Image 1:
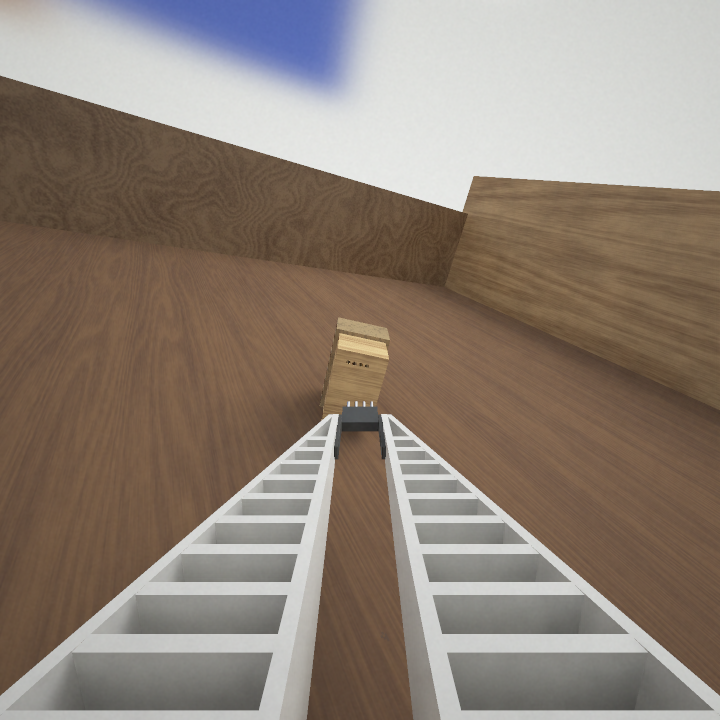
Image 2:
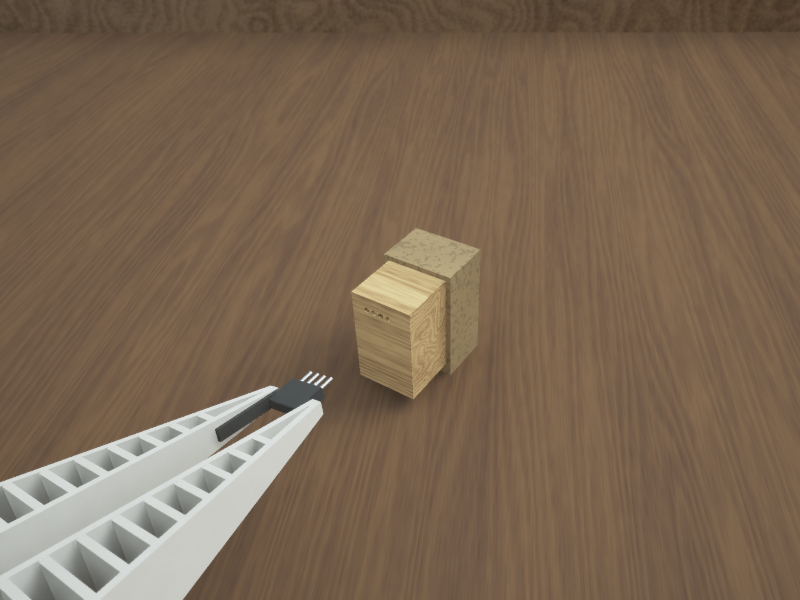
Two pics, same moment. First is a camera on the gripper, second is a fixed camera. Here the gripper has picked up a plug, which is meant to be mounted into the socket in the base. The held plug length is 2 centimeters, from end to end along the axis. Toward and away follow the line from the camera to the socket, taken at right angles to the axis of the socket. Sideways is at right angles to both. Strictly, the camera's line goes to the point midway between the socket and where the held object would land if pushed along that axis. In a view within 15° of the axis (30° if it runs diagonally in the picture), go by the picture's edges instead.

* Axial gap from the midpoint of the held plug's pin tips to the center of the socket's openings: 37 mm
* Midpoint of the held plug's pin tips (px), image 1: (359, 402)
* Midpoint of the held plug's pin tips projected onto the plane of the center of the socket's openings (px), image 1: (359, 369)
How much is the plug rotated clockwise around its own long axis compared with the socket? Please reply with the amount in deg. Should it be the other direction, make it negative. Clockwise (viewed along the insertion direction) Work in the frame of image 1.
-13
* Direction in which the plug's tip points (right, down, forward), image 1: [0.00, -0.39, 0.92]
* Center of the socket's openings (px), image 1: (357, 364)
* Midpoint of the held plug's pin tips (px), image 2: (321, 375)
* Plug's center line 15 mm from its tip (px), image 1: (359, 420)
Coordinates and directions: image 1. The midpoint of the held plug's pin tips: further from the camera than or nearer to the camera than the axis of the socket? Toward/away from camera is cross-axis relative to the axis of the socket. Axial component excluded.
Further
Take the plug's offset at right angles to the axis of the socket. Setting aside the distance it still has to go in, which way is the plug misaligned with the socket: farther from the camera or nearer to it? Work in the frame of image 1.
Farther
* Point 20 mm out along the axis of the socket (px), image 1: (357, 380)
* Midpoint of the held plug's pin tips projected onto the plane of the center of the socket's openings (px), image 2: (380, 321)
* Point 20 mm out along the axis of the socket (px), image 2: (346, 342)
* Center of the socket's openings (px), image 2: (377, 314)
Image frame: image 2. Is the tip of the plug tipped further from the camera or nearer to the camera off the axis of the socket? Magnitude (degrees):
Nearer, 1°
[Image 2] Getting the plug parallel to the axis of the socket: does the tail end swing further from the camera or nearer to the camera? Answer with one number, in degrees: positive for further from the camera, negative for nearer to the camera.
-1
